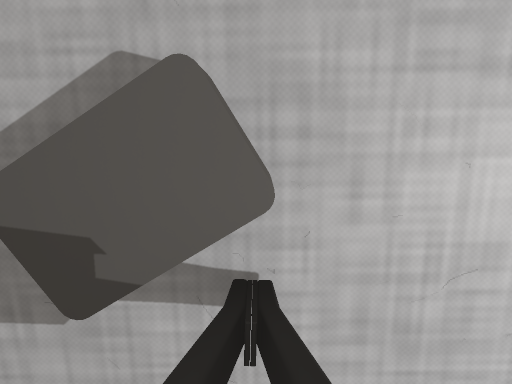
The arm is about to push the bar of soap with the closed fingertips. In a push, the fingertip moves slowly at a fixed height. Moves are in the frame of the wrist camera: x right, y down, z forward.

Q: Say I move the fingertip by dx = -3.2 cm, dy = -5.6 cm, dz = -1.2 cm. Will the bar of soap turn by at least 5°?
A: Yes
